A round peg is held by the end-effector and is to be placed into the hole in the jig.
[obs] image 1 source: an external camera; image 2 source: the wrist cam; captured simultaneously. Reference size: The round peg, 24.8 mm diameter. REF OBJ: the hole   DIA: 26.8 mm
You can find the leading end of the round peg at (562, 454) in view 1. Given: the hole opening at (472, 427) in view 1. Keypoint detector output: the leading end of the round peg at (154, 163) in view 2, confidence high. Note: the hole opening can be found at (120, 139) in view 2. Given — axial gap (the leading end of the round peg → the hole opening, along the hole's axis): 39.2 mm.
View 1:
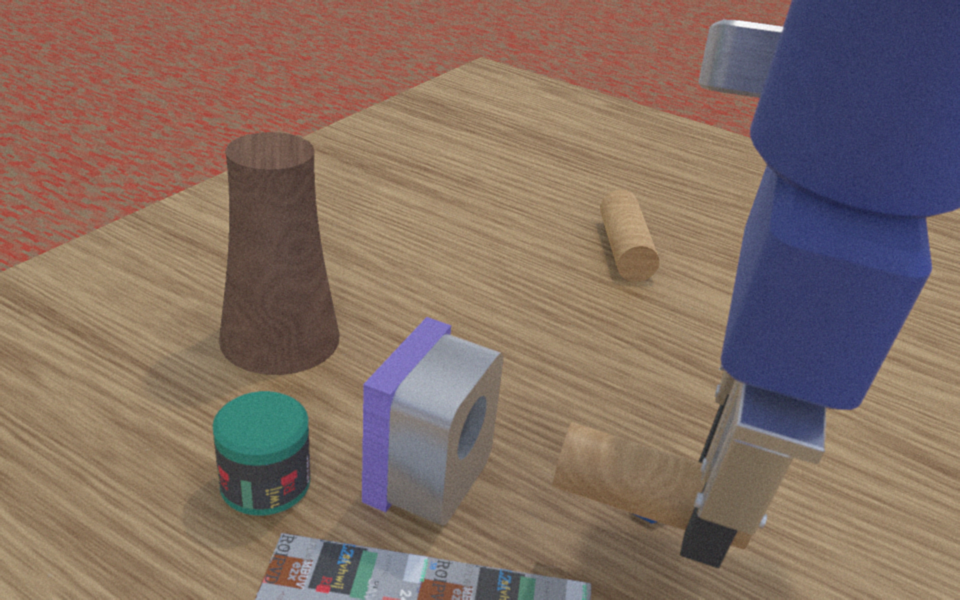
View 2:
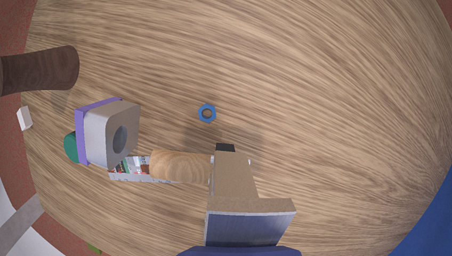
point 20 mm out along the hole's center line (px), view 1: (518, 445)
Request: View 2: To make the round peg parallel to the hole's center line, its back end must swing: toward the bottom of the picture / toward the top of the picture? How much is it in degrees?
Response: down, 7°
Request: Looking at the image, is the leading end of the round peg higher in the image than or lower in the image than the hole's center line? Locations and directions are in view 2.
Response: lower
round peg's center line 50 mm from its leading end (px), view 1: (694, 497)
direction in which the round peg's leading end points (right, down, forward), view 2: [-0.99, -0.11, -0.08]
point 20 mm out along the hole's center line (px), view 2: (139, 145)
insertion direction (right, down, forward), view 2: [-0.97, -0.23, -0.08]
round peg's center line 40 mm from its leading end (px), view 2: (201, 169)
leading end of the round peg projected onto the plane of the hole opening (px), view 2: (114, 150)
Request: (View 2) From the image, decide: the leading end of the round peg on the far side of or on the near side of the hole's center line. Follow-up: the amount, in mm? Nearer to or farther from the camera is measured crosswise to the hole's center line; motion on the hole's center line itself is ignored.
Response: near side, 5 mm
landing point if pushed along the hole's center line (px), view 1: (467, 418)
